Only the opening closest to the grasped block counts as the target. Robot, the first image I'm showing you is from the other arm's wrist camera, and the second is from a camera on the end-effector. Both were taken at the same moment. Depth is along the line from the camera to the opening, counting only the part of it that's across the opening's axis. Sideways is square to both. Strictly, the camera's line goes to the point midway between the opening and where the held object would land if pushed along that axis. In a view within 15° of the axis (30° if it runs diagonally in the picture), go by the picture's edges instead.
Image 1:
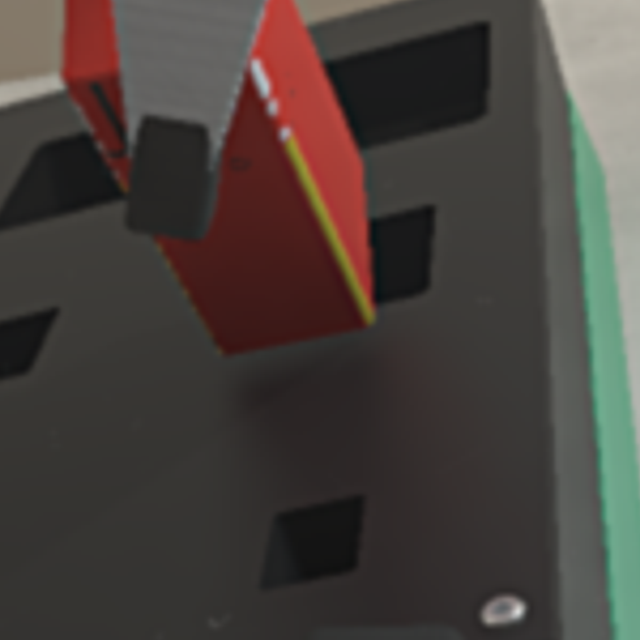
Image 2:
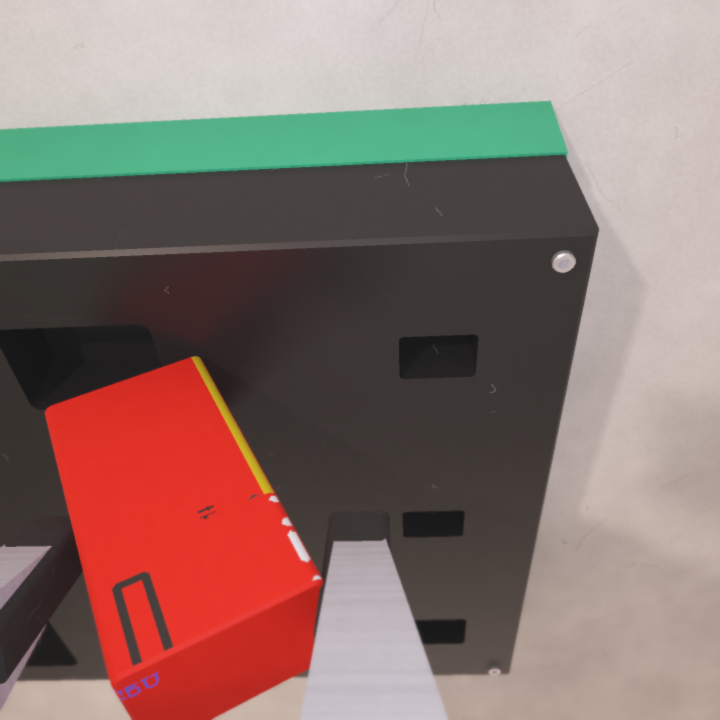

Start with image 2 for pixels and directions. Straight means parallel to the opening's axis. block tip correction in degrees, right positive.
23
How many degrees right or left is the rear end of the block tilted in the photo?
23° right.
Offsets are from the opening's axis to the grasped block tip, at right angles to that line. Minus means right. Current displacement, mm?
-12.5 mm
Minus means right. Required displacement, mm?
12.5 mm
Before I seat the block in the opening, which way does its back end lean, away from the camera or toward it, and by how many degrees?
Toward the camera, by 17 degrees.
